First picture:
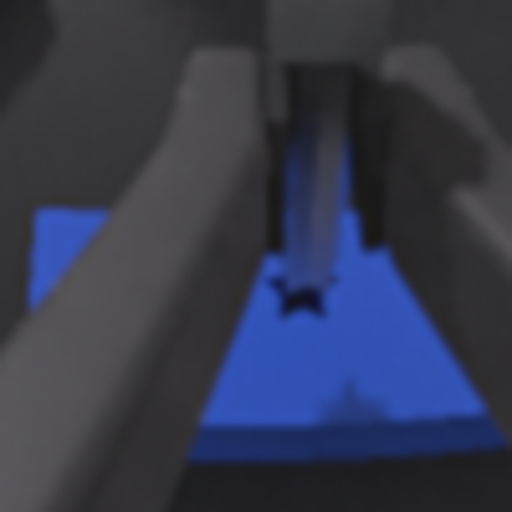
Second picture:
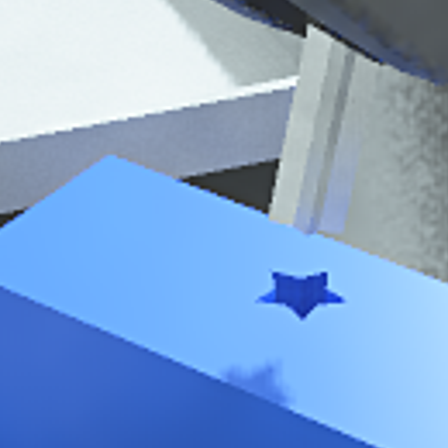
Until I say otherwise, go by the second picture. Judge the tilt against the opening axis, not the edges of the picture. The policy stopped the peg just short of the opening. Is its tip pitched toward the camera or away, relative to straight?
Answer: Its tip is pitched toward the camera.
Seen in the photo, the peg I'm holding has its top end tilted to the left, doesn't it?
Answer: No
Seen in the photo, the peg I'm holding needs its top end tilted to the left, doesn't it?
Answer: Yes
